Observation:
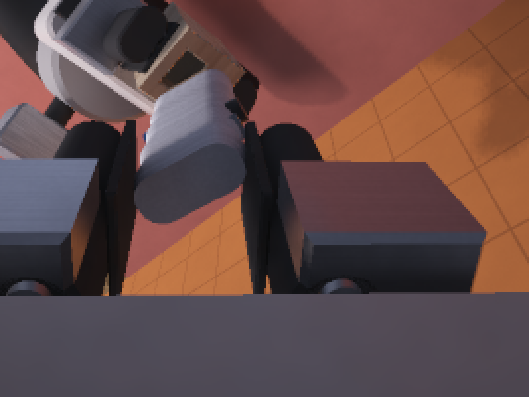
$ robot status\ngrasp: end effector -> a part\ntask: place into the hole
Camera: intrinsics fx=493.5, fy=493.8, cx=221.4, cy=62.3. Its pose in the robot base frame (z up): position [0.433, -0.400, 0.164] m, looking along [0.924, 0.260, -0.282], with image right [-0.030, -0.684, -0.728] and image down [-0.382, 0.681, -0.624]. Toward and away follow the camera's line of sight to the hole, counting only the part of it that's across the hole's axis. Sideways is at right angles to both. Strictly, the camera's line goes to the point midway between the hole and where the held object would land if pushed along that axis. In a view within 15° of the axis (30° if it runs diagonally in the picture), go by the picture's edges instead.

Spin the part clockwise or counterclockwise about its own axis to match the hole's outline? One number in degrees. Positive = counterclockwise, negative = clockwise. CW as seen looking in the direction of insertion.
20

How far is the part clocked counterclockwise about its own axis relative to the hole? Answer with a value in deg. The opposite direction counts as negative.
-20

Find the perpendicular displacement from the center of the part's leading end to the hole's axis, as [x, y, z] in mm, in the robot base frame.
[-0.2, 0.2, 1.8]

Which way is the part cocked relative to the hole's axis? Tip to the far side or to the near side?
far side

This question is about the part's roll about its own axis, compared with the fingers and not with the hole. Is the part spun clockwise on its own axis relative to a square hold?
no

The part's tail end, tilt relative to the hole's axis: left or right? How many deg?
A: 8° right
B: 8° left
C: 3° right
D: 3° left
B

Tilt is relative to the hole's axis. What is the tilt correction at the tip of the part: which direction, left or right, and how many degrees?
Left, 8°

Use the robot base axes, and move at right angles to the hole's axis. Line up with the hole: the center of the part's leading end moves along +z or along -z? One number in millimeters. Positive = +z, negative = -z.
2

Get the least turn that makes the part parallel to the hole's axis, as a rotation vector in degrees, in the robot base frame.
[2, -11, 4]
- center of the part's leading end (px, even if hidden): (194, 88)
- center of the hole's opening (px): (183, 73)
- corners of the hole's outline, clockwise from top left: (187, 50), (206, 65), (180, 96), (160, 82)
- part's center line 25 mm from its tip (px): (192, 117)
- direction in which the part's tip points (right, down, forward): [-0.04, -0.24, 0.97]
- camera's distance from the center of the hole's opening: 16.3 cm
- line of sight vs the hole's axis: 22°
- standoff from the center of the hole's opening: 11 mm
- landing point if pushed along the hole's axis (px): (188, 76)
